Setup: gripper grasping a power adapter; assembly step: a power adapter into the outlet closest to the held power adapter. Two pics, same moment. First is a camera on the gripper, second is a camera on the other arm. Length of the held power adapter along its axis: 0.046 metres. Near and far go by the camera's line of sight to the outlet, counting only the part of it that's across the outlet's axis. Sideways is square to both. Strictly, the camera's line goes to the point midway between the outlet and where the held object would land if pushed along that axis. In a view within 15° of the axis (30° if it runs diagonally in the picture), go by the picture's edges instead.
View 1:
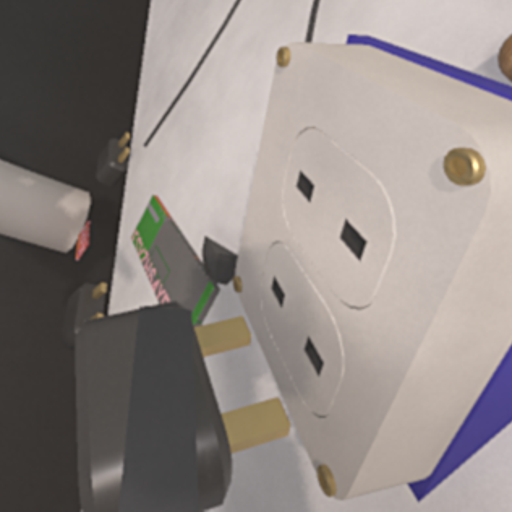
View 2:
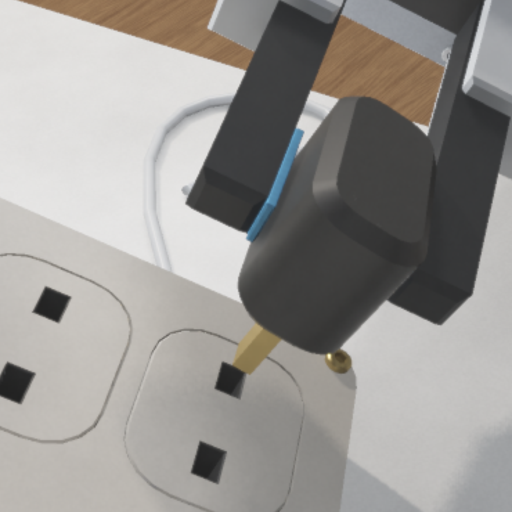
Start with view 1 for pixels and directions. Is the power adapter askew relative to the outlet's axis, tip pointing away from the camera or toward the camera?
toward
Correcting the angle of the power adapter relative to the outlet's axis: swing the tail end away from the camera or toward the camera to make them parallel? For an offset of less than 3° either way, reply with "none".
toward
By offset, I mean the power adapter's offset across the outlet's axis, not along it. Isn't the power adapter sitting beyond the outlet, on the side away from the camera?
No
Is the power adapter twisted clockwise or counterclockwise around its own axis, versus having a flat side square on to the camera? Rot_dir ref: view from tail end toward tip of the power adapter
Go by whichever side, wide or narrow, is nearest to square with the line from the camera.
counterclockwise
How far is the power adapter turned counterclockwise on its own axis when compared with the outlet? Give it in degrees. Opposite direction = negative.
-2.3
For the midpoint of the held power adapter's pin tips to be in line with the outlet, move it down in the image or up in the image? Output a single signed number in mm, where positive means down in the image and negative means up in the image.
-10.0
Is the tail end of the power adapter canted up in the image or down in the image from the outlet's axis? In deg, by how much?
down, 5.0°
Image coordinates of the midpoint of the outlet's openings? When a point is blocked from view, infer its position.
(294, 321)
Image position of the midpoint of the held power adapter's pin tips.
(264, 368)
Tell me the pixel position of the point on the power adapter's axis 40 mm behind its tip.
(106, 412)
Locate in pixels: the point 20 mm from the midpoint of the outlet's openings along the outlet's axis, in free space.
(230, 330)
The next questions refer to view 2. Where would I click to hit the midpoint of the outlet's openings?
(220, 419)
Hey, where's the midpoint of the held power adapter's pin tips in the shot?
(254, 323)
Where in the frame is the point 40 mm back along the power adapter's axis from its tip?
(369, 187)
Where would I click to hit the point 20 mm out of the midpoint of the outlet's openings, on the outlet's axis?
(259, 359)
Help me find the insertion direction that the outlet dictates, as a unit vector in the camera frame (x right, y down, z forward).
[-0.39, 0.63, 0.67]
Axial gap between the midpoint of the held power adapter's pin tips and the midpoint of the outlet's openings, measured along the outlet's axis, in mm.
15.7 mm
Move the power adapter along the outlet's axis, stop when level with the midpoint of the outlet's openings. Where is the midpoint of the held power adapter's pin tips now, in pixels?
(226, 369)
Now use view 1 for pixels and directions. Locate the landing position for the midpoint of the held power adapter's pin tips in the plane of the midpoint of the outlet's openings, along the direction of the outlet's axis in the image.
(319, 359)
